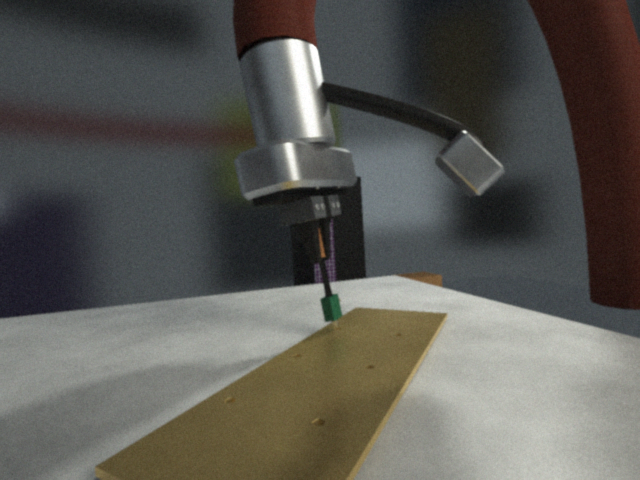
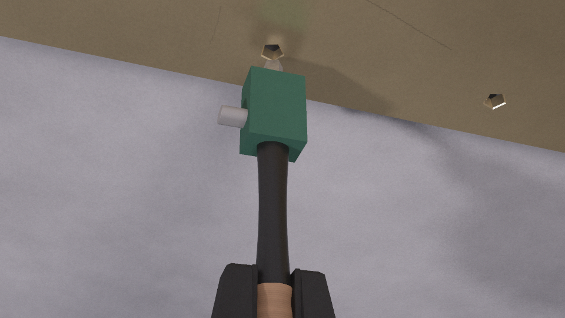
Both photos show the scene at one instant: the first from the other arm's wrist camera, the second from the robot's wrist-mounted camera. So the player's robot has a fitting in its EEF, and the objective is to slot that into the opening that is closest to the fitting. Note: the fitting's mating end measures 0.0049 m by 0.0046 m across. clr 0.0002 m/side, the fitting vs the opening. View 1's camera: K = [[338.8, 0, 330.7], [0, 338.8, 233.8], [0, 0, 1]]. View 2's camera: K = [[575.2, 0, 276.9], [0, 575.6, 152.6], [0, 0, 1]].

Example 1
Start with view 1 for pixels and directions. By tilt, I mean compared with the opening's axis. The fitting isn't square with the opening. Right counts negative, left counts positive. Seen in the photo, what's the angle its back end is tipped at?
8°
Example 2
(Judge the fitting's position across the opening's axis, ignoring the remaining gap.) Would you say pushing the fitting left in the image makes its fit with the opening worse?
Yes
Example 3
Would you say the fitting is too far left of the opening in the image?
Yes
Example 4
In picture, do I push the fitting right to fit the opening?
Yes
